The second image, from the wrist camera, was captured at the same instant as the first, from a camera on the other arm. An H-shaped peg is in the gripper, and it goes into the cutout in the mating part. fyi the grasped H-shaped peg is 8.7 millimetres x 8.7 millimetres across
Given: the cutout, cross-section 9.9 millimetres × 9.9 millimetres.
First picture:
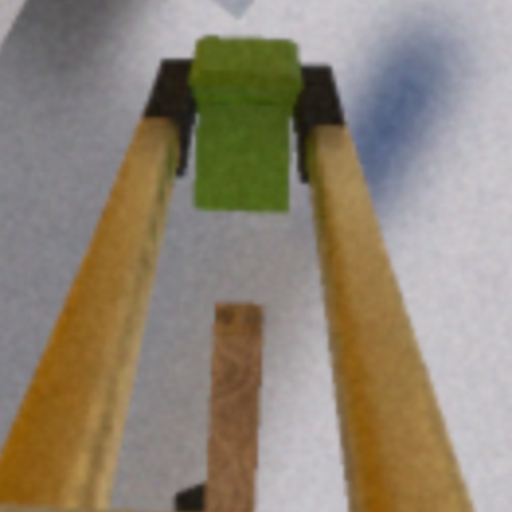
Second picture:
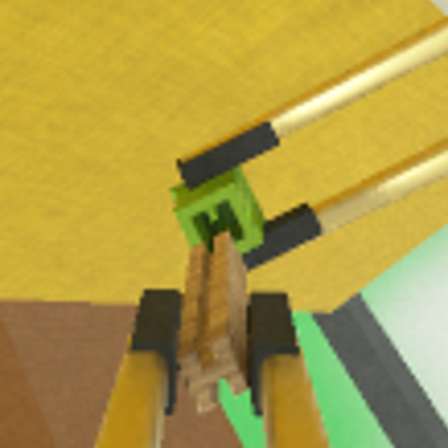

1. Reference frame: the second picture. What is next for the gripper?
It's lined up and straight, so guide it straight in.
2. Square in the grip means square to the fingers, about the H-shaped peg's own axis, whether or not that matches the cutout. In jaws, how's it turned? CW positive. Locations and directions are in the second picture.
-27°
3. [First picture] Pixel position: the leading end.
(238, 317)
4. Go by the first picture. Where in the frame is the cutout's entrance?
(241, 187)
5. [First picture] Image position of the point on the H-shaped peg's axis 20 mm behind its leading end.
(233, 425)
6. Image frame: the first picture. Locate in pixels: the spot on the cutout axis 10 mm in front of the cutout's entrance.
(239, 243)
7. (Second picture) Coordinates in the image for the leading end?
(218, 257)
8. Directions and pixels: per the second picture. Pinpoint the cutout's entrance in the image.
(218, 227)
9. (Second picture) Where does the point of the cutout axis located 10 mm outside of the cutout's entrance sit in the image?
(218, 238)
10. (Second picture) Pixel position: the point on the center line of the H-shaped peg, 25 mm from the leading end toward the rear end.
(216, 294)
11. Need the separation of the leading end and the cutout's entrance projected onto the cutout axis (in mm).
23.5
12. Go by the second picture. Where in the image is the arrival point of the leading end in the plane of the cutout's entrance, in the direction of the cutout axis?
(218, 229)
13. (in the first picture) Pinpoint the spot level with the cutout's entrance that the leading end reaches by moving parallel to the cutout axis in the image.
(243, 187)
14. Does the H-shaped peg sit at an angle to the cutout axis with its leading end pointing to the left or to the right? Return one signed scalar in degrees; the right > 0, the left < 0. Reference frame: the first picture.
0
